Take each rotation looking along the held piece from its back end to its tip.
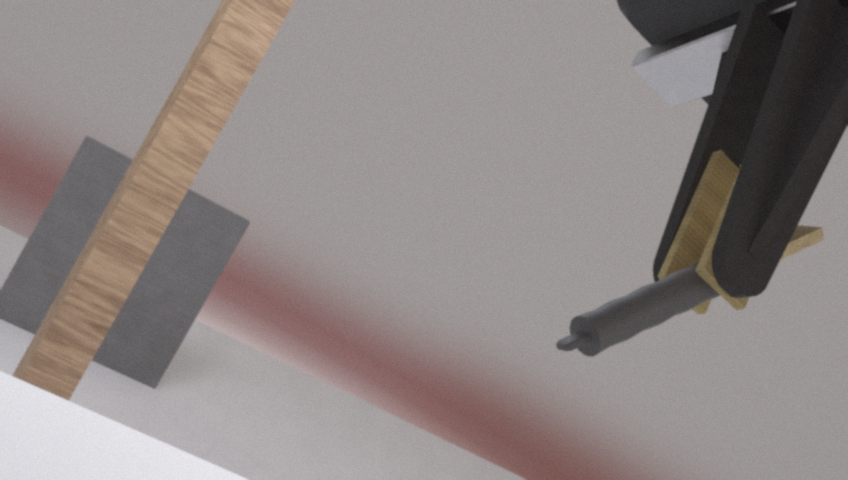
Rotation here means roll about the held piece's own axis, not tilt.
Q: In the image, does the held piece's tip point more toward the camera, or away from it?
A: toward
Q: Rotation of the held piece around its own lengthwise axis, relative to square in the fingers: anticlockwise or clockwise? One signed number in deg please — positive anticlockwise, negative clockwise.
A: 12.4
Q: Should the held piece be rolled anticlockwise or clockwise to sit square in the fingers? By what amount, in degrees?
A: 12.4 degrees clockwise
